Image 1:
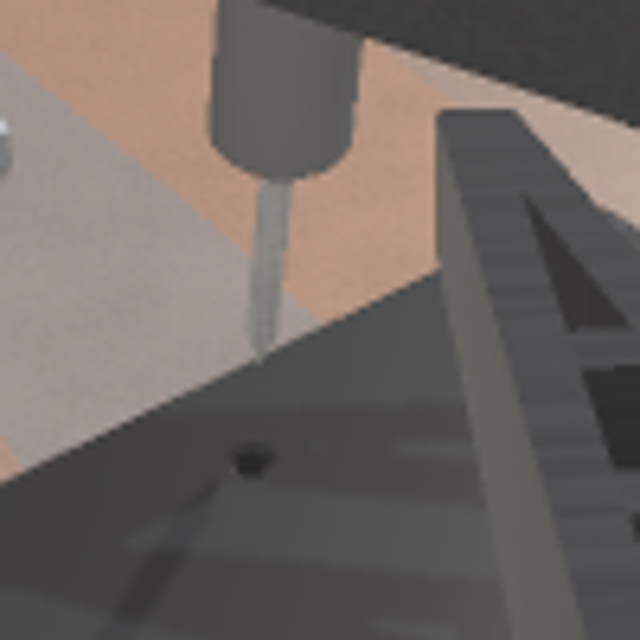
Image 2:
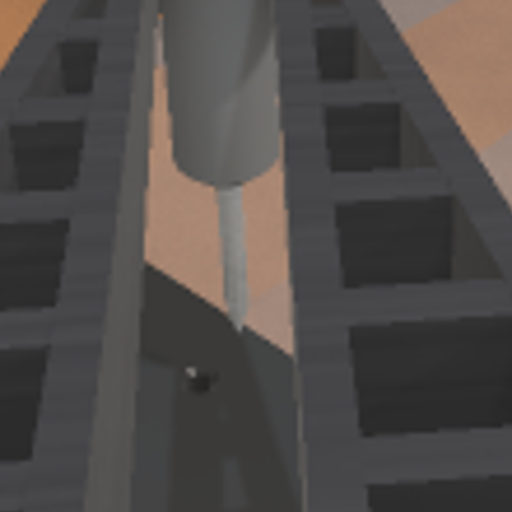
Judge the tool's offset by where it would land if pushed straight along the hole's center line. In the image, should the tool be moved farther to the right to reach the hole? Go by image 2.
No

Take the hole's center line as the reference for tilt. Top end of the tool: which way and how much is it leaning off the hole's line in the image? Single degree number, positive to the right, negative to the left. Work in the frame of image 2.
-6°

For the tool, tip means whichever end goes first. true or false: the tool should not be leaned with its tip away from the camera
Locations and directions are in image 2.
true

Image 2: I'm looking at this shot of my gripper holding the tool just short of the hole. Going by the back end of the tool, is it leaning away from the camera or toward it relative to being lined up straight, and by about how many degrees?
Toward the camera, 4°

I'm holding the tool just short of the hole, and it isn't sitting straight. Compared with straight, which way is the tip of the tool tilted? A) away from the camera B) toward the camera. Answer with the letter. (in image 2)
A
